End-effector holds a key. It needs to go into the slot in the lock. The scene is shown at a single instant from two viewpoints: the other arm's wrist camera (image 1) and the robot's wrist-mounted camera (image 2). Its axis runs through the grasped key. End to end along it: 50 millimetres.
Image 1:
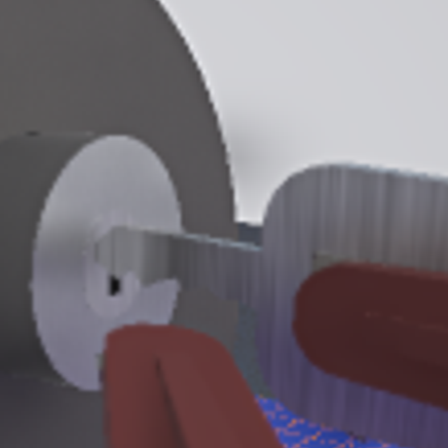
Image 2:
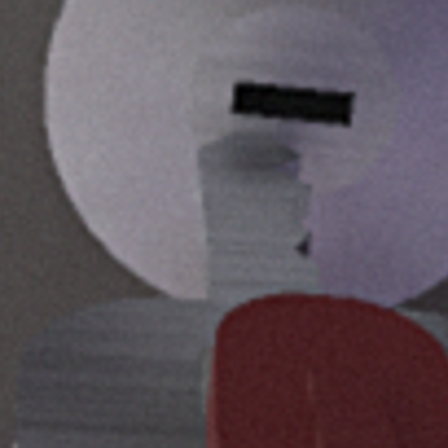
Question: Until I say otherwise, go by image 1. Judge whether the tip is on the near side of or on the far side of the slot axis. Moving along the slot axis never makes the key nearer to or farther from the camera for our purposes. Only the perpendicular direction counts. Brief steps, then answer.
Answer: Image 1: tip at (100, 249), slot at (114, 264)
Image 2: tip at (249, 146), slot at (292, 103)
Let g be the gap along the axis, d the offset away from image 1's camera, and s the offset downward in image 1
s ≈ -1.6 mm
In image 1 it looks -1.9 mm out along the axis: 0.82 g + 0.57 d = -1.9
In image 2 it looks 2.5 mm out along the axis: 0.39 g - 0.84 d + 0.38 s = 2.5
Solving: g = 0.2 mm, d = -3.6 mm
Answer: near side
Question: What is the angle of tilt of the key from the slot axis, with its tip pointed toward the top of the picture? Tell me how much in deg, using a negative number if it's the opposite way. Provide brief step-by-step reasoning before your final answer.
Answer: Tip at (100, 249)
20 mm back along its center line: (247, 278)
If it were straight, that would be at (249, 266)
The difference has a component of 12.1 px toward the bottom of the picture
At about 9.31 px/mm, that's 12.1 / 9.31 = 1.3 mm
Its back end leans asin(1.3 / 20) = 4° that way, so its tip points toward the top of the picture
Answer: +4
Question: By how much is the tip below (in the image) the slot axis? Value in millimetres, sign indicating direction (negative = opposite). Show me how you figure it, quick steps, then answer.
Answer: Tip at (100, 249), slot at (114, 264)
Gap along the axis ≈ 0.2 mm
Pushed straight in, it lands at (98, 249)
Its miss has a component of 13.1 px toward the top of the picture
Scale that way ≈ 8.4 px/mm
Offset = 13.1 / 8.4 = 1.6 mm
Answer: -1.6
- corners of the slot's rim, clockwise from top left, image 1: (107, 234), (119, 232), (120, 293), (109, 296)
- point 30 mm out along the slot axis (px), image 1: (343, 293)
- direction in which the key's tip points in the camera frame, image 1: [-0.75, -0.18, 0.64]
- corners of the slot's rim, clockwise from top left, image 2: (234, 79), (355, 92), (350, 126), (230, 113)
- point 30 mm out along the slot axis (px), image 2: (311, 341)
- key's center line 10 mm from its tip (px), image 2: (261, 220)
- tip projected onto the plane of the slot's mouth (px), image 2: (249, 144)
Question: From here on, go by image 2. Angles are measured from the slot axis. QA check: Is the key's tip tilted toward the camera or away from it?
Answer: The tip is tilted 2° toward the camera.
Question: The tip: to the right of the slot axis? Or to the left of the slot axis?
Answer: left
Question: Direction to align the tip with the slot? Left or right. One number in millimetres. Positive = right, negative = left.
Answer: +2.8
